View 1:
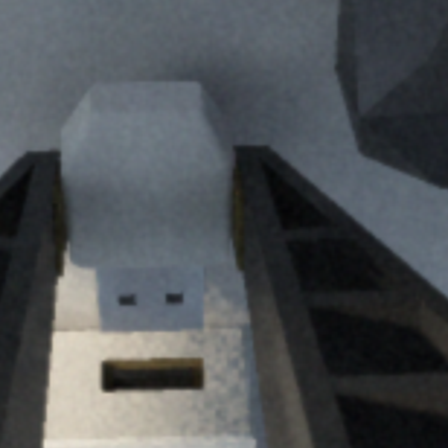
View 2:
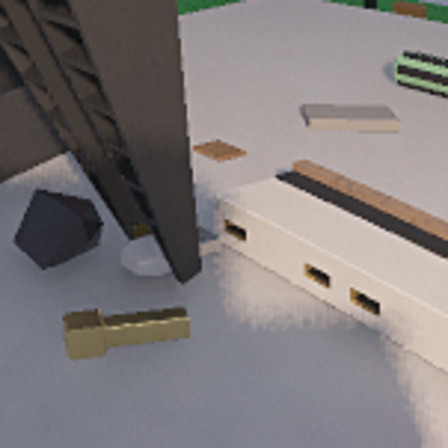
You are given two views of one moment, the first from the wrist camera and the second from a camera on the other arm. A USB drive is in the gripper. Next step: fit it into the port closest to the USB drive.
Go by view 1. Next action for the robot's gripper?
It's lined up and straight, so slide it straight in.
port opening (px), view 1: x=152, y=374
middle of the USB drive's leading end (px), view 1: x=151, y=318
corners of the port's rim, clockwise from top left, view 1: x=100, y=359, x=203, y=356, x=205, y=389, x=100, y=392
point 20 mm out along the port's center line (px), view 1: x=149, y=258
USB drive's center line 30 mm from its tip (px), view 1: x=146, y=118
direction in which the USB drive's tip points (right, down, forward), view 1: [0.01, 0.73, 0.68]
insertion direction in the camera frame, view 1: [0.01, 0.73, 0.68]
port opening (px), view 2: x=234, y=230
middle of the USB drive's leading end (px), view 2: x=210, y=237
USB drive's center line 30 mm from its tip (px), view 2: x=136, y=261
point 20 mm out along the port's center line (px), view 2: x=187, y=245
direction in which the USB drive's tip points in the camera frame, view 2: [0.75, -0.32, 0.58]
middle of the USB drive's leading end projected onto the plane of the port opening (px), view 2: x=234, y=229
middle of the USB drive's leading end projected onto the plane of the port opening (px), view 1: x=153, y=375
